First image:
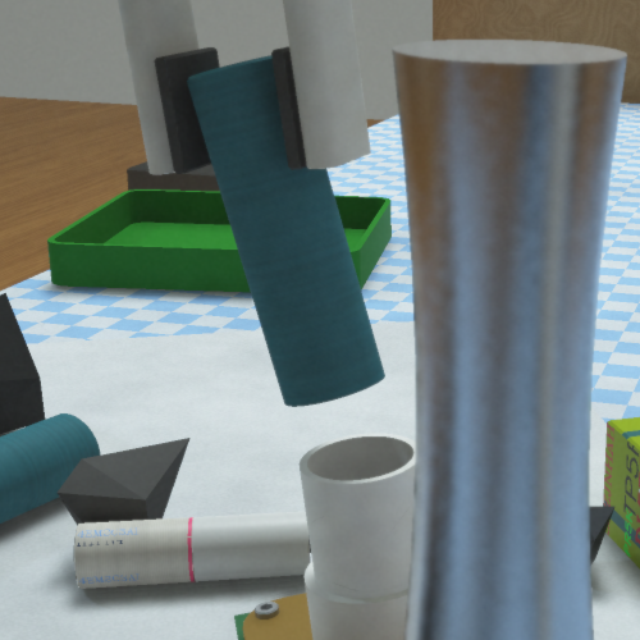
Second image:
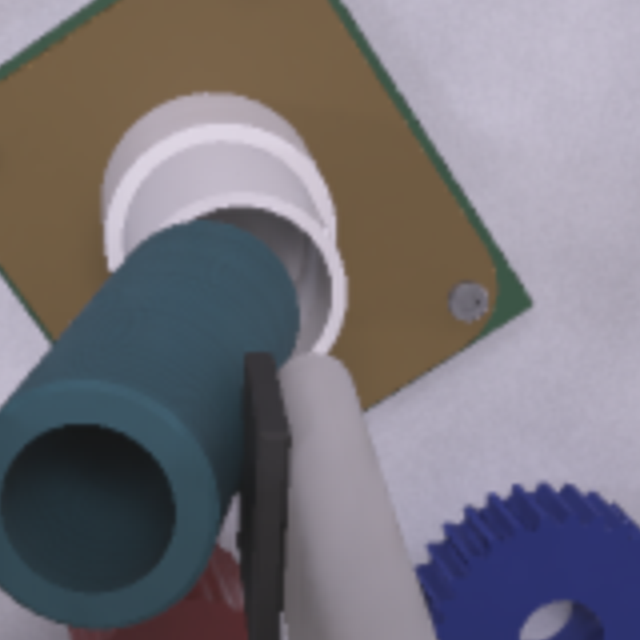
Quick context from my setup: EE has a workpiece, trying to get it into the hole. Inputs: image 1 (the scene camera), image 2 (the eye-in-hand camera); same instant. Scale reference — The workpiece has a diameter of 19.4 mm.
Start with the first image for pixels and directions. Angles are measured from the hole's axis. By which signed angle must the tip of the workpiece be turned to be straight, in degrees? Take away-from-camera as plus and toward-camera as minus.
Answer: +9°
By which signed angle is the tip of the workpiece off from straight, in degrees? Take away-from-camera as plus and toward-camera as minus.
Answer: -9°
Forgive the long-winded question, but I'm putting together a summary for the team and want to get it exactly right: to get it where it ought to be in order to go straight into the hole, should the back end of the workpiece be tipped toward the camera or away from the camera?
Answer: Toward
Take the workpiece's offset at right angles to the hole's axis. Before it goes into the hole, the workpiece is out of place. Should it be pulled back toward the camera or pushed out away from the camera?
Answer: Pulled back
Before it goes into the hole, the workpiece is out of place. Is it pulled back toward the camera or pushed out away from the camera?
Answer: Pushed out
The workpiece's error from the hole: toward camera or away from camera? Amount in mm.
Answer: Away from camera, 4.0 mm.
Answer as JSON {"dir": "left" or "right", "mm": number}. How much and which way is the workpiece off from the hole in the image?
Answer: {"dir": "left", "mm": 3.2}
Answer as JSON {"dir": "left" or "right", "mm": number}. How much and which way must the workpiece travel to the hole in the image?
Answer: {"dir": "right", "mm": 3.2}
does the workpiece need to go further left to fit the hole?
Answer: no
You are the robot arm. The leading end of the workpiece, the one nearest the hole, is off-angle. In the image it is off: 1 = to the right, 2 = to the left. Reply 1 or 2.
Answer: 1
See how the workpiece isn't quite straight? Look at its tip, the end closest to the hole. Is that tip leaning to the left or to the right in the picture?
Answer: Right
